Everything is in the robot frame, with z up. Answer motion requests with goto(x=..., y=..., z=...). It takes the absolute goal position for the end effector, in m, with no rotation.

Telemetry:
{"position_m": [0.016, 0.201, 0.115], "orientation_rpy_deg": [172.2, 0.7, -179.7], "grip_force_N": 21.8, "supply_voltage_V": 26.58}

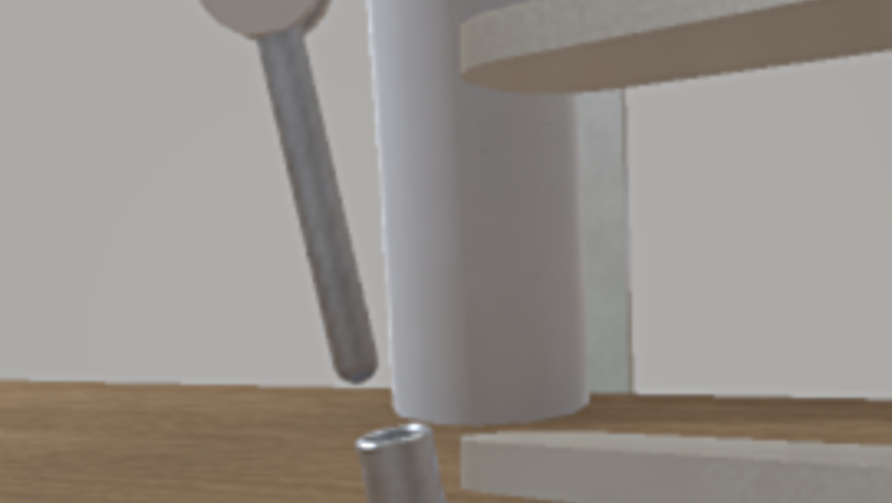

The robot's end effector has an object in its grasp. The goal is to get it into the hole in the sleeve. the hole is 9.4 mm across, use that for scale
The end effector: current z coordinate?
0.115 m
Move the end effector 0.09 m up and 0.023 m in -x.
goto(x=-0.007, y=0.201, z=0.205)
